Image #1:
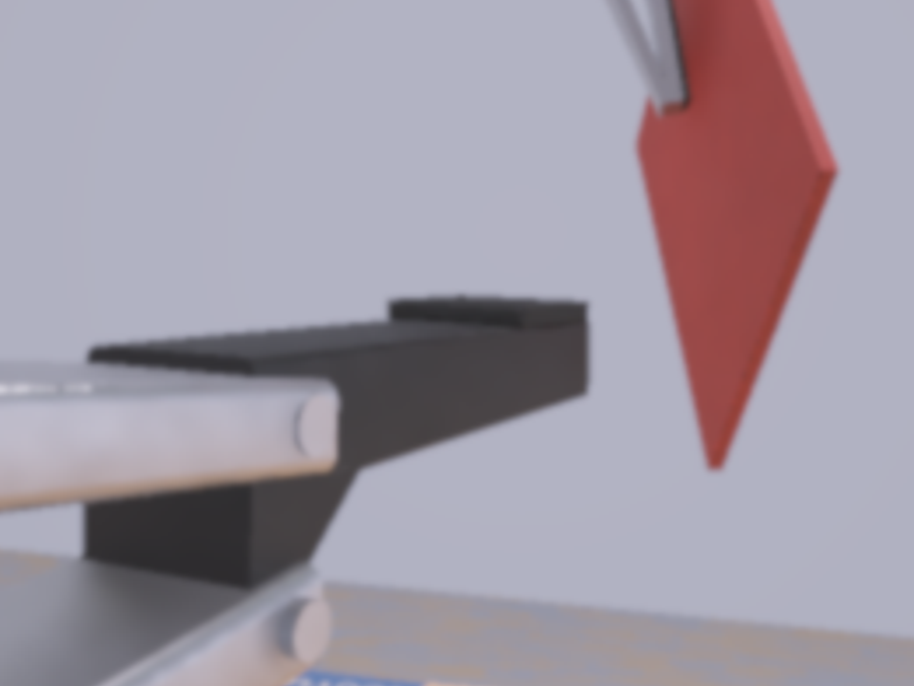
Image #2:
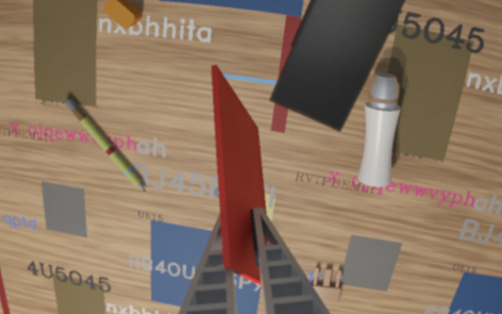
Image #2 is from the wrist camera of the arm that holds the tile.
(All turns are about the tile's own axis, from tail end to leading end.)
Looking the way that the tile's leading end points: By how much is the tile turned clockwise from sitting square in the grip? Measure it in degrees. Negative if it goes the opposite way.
-16
